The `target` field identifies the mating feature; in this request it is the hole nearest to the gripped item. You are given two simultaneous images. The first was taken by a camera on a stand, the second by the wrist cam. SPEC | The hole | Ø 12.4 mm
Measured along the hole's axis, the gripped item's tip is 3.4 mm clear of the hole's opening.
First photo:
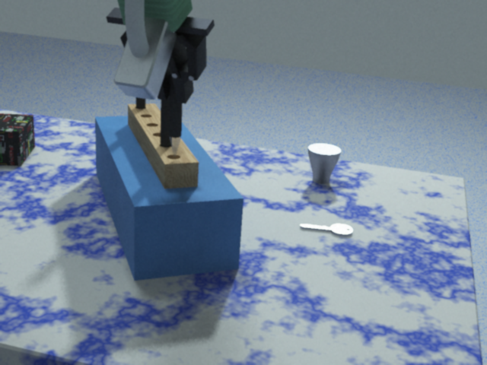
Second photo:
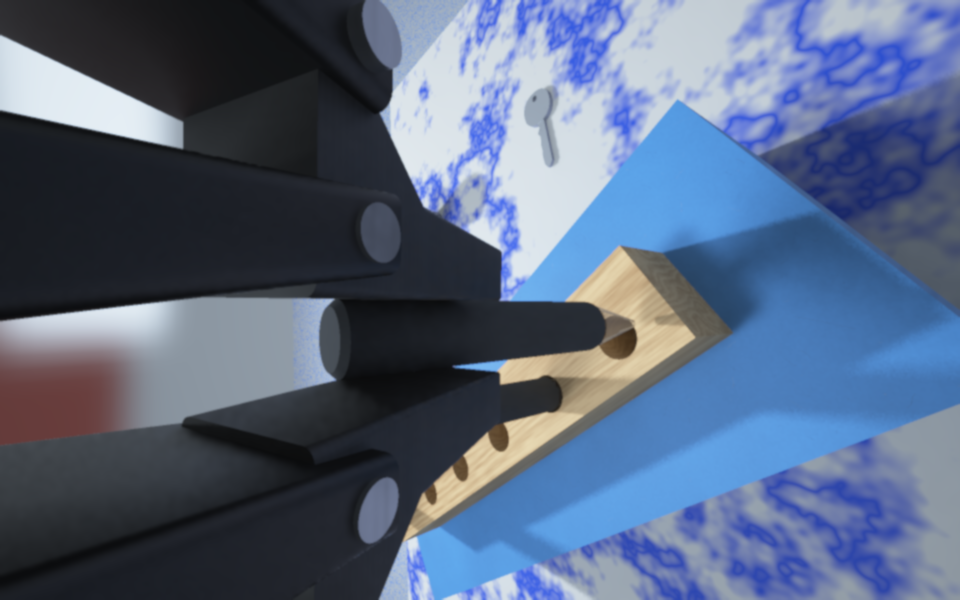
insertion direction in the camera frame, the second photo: [0.79, 0.00, 0.61]
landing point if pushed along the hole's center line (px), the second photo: (638, 323)
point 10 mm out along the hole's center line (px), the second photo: (594, 339)
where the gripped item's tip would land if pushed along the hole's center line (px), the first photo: (174, 159)
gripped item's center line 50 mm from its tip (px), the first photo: (176, 102)
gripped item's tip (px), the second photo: (631, 323)
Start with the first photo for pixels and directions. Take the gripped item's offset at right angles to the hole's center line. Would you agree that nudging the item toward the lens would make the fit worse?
Yes
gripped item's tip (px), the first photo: (174, 156)
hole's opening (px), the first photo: (173, 156)
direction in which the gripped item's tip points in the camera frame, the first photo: [-0.06, 0.92, 0.38]
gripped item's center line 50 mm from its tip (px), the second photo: (481, 331)
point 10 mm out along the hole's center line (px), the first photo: (173, 146)
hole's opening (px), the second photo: (616, 337)
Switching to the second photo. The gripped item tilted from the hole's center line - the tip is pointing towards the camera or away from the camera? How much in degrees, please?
0°
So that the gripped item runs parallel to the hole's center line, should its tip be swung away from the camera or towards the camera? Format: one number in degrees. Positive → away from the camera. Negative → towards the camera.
0
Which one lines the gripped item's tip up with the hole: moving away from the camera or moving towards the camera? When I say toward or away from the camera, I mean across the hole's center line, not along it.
away
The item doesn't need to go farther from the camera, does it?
Yes, it does.
